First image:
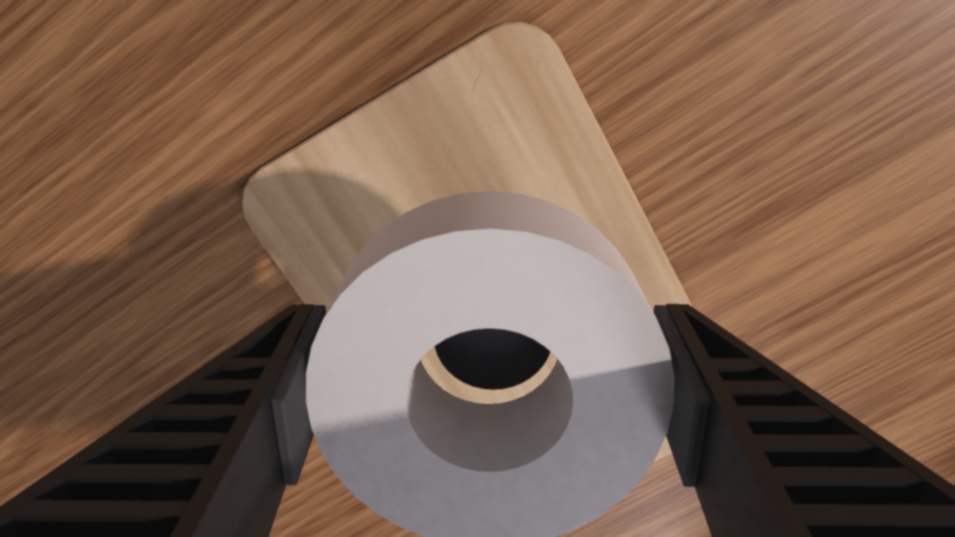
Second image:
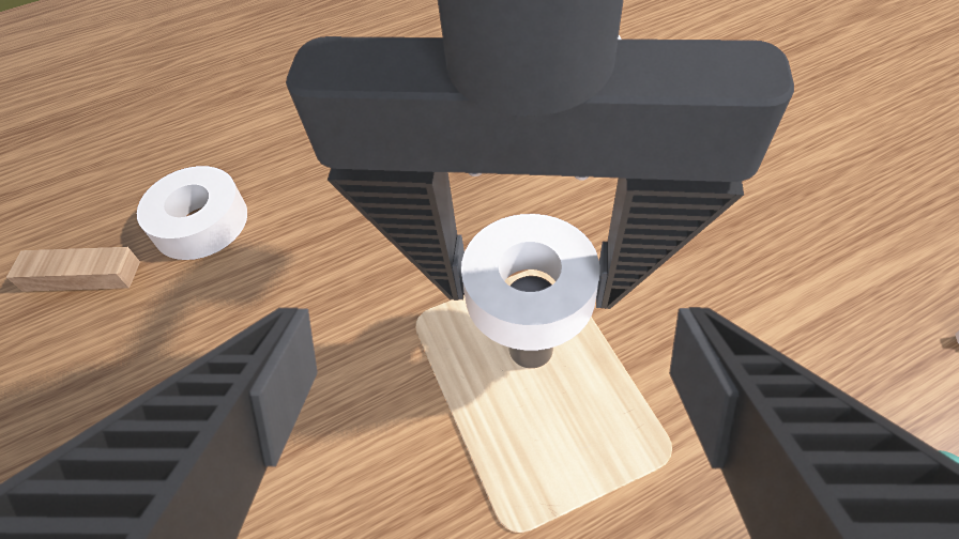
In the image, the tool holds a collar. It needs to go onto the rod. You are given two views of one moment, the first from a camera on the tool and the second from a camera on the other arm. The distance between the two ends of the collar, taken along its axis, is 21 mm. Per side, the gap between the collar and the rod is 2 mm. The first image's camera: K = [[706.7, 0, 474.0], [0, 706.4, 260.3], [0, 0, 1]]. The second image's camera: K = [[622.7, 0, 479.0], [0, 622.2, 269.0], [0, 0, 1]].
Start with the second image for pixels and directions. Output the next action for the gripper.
It's lined up and straight, so guide it straight on.
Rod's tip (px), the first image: (493,338)
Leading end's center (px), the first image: (488,342)
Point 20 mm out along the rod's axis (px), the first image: (493,394)
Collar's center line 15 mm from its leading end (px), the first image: (489,384)
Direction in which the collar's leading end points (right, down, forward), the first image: [0.01, -0.36, 0.93]
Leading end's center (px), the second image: (529,293)
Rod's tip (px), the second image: (531,295)
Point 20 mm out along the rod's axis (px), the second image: (531,270)
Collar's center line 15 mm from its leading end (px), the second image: (530,273)
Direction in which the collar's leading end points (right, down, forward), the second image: [0.06, 0.59, 0.81]
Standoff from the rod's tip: 1.9 mm
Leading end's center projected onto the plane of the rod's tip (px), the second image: (529,295)
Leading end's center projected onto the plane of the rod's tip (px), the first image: (488,337)
